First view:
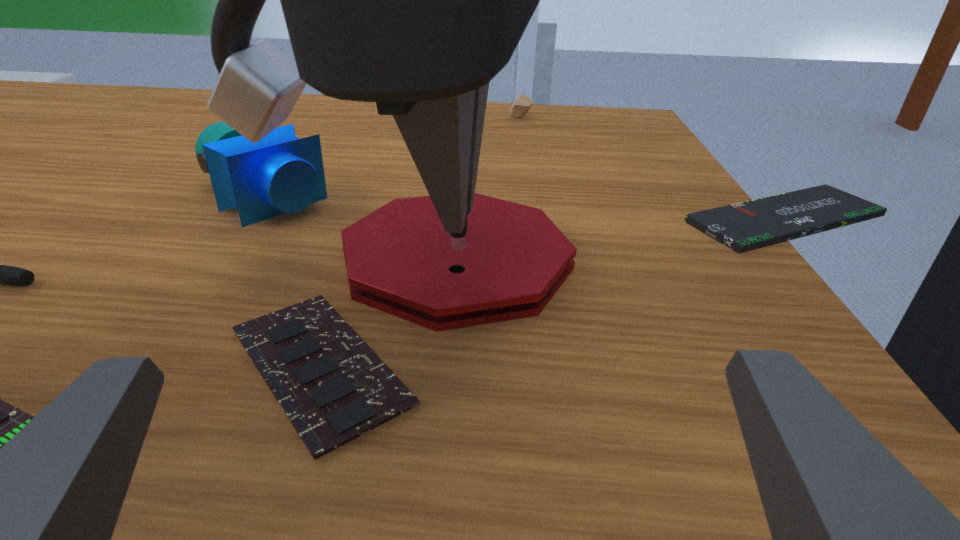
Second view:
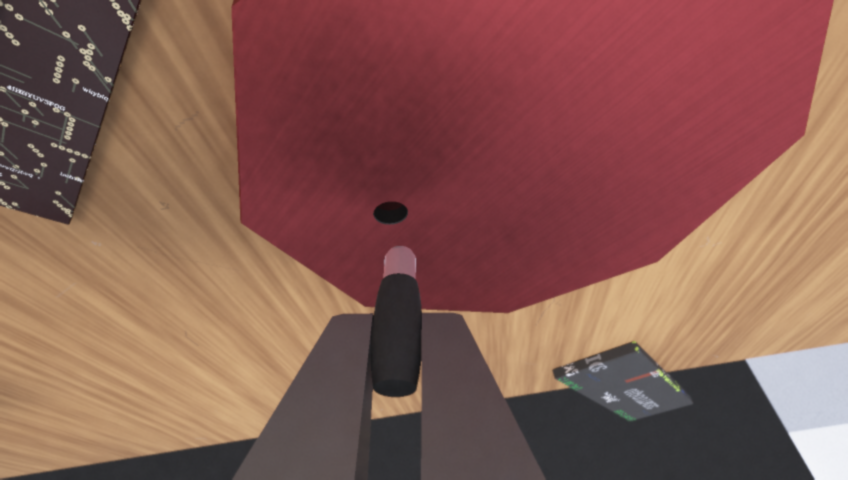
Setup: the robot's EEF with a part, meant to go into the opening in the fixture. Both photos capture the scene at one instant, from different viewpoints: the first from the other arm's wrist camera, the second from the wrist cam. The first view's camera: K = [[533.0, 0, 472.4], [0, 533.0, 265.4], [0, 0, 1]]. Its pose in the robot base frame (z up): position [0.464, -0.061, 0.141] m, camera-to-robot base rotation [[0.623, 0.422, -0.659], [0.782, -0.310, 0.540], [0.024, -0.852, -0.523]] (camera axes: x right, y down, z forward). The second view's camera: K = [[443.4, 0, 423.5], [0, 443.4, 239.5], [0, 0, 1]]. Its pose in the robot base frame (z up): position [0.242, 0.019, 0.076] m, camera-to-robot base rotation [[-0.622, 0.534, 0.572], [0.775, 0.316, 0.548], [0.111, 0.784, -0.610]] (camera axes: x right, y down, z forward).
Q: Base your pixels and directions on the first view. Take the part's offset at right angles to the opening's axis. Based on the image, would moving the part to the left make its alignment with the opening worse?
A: No

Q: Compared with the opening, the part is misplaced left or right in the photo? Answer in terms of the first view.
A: Right

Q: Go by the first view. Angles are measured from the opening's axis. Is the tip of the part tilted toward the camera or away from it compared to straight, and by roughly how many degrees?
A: Away from the camera, 5°

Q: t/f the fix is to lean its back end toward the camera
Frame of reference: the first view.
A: false

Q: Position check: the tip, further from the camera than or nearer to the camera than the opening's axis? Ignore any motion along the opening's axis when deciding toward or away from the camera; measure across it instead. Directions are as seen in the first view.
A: Further

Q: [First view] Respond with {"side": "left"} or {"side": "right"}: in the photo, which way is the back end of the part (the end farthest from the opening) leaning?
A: {"side": "left"}

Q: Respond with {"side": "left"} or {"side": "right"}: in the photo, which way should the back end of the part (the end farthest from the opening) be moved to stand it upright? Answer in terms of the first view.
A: {"side": "right"}
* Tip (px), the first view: (459, 248)
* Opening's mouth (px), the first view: (456, 269)
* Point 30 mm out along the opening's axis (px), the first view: (457, 209)
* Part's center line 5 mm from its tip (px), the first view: (458, 238)
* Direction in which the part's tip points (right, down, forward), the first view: [0.06, 0.80, 0.60]
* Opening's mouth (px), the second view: (390, 213)
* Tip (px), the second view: (400, 253)
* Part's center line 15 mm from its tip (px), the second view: (397, 316)
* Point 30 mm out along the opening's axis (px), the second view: (401, 340)
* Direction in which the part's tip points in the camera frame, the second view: [0.00, -0.75, 0.66]
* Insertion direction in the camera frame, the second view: [-0.11, -0.78, 0.61]
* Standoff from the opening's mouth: 10 mm
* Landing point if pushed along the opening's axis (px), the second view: (396, 215)
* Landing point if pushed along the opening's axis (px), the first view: (459, 267)
